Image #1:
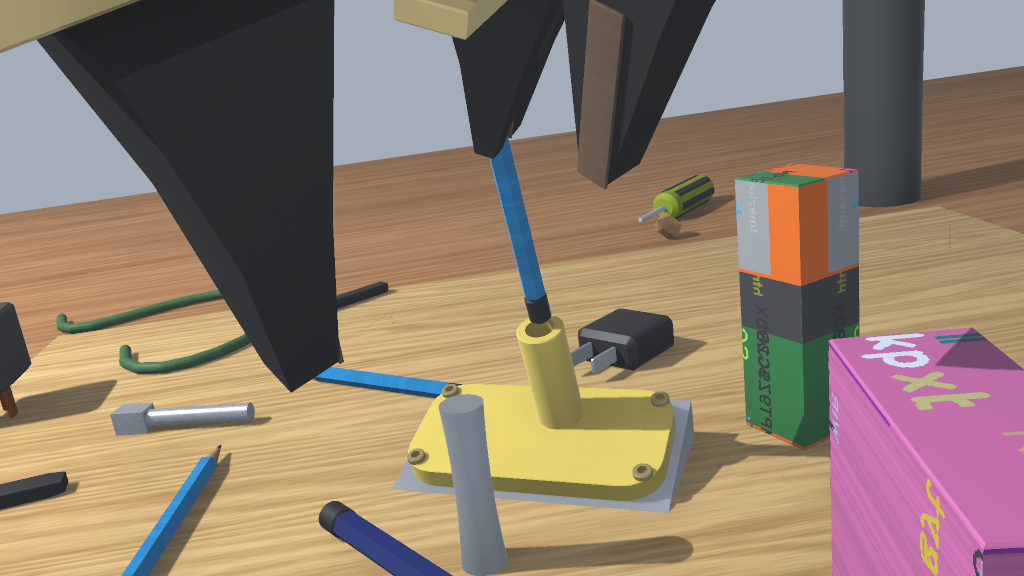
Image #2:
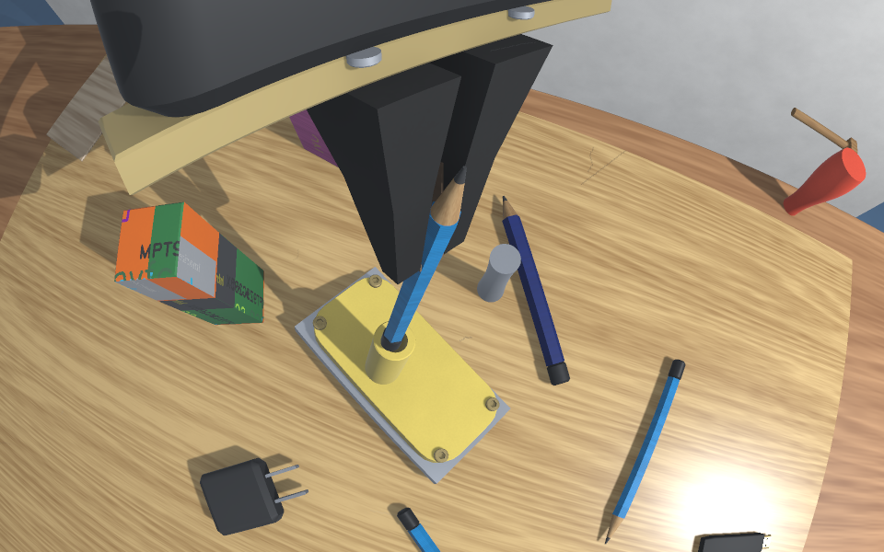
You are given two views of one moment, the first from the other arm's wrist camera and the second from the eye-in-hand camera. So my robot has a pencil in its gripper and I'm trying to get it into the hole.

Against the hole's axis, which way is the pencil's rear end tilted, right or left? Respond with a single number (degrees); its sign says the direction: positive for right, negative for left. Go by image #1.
0.0
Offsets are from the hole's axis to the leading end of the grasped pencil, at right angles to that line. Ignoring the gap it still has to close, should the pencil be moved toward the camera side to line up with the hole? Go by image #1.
Yes
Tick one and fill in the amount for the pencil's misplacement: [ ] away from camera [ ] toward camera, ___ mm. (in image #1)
Away from camera, 2 mm
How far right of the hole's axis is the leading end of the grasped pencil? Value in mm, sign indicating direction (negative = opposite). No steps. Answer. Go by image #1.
1
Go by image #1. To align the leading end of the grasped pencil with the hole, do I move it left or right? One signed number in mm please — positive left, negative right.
1
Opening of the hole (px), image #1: x=539, y=328
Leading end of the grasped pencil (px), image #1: x=540, y=319
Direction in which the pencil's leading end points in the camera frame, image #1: [0.21, 0.82, 0.54]
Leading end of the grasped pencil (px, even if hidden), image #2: x=390, y=342
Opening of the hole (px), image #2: x=394, y=339
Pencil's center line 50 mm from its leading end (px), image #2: x=415, y=283
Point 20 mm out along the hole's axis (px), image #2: x=403, y=320
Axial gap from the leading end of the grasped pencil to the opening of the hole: 2 mm
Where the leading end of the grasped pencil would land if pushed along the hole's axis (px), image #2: x=389, y=344
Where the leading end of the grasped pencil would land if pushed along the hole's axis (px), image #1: x=542, y=323
